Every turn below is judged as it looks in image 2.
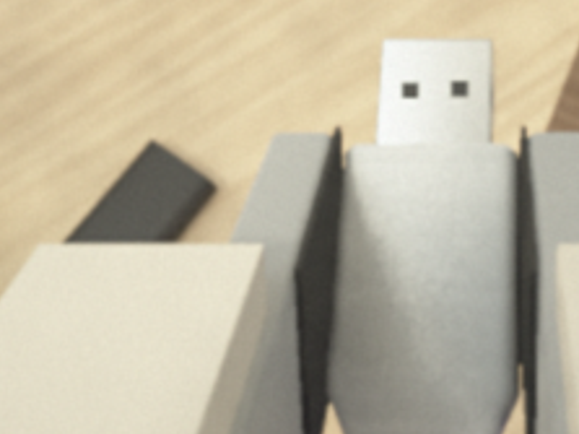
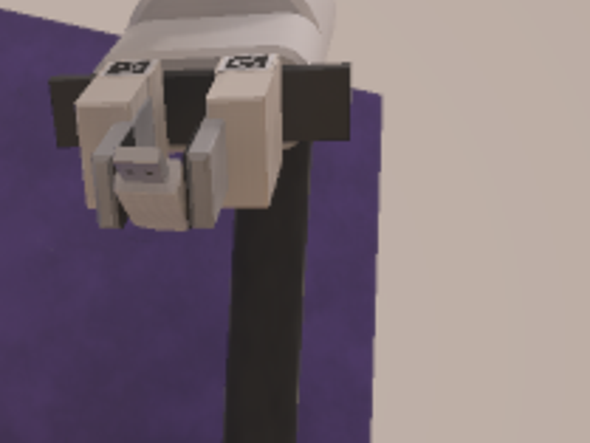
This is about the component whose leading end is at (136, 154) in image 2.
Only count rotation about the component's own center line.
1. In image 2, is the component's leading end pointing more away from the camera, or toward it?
Toward
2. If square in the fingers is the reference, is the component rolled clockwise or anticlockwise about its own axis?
Clockwise
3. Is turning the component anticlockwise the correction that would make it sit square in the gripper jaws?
Yes
